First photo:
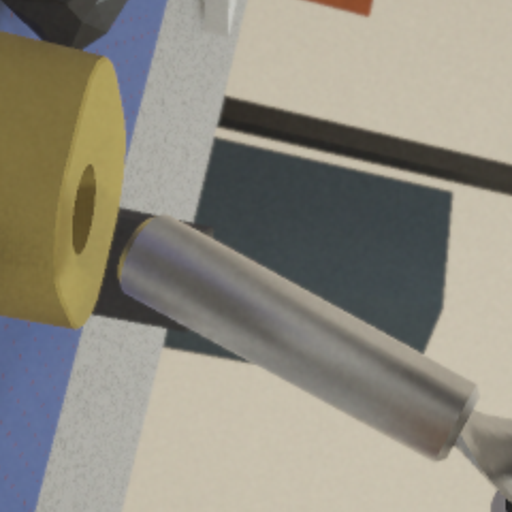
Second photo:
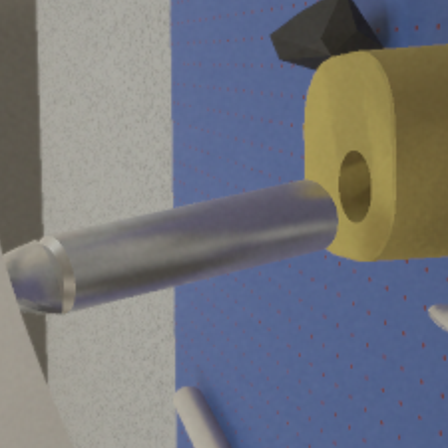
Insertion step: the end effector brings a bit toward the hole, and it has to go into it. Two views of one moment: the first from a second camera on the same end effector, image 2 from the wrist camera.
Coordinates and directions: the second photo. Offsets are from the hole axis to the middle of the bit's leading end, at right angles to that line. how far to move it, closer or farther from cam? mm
farther, 5.3 mm
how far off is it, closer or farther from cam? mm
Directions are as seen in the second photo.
closer, 5.3 mm
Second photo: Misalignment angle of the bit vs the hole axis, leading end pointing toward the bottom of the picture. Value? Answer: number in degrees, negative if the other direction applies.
-7
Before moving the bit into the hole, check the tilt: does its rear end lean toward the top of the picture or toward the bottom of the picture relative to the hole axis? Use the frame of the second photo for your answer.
down
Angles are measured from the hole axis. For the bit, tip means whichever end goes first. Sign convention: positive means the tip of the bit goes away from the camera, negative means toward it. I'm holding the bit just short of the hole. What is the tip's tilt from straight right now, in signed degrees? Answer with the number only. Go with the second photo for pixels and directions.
21
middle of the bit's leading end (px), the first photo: (139, 250)
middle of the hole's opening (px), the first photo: (84, 210)
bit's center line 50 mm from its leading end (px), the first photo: (469, 431)
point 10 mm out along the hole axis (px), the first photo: (160, 226)
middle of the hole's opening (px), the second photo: (354, 186)
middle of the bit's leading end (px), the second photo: (315, 214)
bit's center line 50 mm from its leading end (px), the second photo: (41, 277)
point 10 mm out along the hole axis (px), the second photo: (293, 191)
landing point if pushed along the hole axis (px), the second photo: (370, 210)
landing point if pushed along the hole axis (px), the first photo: (71, 236)
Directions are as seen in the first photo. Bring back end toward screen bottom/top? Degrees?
Toward screen top, 17°
